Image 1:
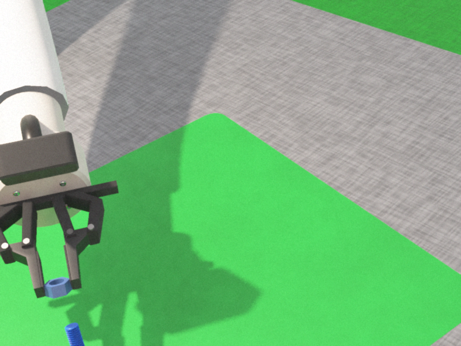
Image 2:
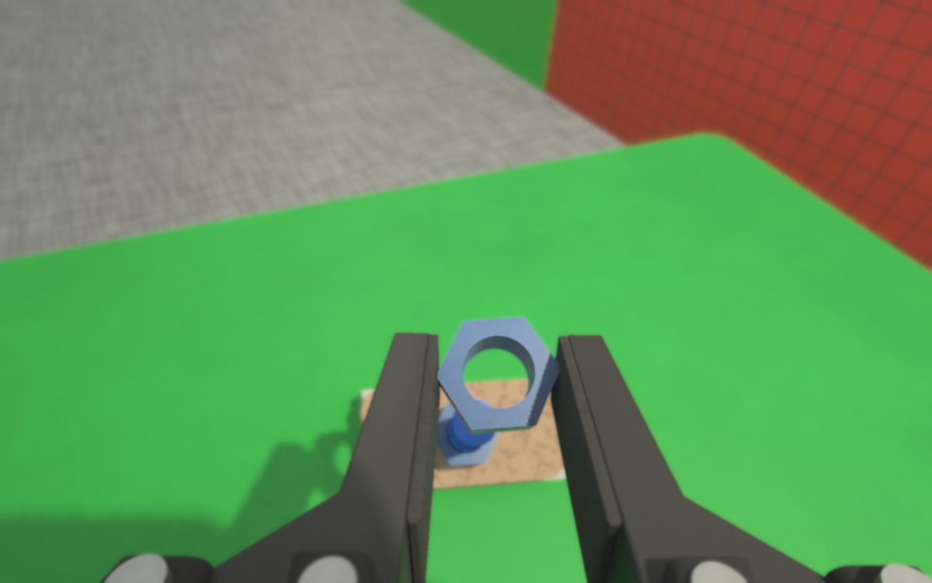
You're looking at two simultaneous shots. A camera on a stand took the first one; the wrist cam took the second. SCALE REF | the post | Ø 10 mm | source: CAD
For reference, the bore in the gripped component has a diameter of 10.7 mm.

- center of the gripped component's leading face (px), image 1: (59, 293)
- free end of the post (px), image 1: (71, 325)
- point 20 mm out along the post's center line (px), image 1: (63, 300)
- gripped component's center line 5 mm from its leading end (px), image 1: (57, 286)
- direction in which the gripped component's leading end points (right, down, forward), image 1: [0.17, 0.96, 0.24]
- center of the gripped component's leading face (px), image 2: (495, 381)
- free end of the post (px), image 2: (475, 422)
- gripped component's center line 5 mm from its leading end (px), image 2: (497, 375)
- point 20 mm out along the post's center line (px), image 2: (485, 411)
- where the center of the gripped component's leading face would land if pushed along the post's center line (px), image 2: (479, 403)
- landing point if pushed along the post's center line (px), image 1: (70, 328)

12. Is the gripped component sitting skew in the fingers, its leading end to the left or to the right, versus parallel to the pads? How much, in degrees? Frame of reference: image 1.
0°

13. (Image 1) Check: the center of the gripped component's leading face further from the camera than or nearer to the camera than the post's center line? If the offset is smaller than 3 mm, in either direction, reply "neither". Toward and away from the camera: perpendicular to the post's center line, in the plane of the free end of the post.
nearer

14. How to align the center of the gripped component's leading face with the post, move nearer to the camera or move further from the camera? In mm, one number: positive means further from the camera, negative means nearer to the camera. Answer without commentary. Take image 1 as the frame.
3.9

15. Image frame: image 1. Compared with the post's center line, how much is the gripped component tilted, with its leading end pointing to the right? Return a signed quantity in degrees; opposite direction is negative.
-4

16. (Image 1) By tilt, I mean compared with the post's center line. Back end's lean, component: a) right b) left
a
